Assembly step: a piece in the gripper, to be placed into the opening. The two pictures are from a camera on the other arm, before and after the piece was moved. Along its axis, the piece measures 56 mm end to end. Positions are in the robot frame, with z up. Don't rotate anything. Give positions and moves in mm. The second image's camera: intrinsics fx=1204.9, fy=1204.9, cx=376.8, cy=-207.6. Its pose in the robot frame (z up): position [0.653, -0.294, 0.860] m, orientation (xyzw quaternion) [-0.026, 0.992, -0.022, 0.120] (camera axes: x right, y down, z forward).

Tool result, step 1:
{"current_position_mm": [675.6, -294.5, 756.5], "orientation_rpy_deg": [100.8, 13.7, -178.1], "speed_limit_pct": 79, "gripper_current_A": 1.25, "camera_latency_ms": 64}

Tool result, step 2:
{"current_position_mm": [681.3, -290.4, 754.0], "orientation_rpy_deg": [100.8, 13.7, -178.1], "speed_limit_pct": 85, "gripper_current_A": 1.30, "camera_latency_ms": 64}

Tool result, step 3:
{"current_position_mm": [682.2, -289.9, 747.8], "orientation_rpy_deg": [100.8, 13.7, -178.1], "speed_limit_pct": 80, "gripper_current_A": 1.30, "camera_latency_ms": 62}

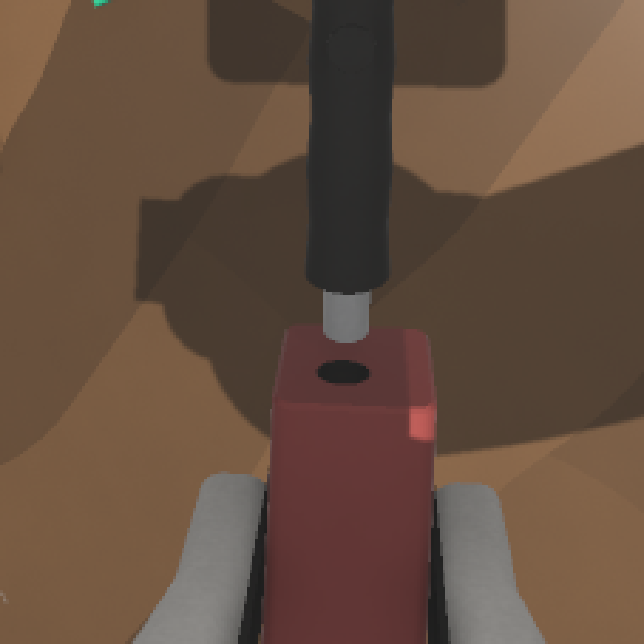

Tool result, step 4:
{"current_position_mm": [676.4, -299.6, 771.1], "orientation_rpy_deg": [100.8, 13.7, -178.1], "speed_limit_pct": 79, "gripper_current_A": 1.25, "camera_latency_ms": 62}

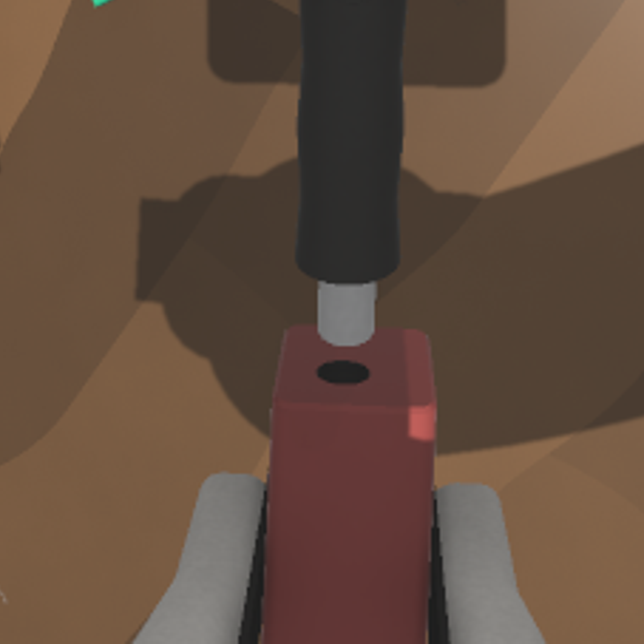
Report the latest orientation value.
[100.8, 13.7, -178.1]
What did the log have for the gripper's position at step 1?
[675.6, -294.5, 756.5]
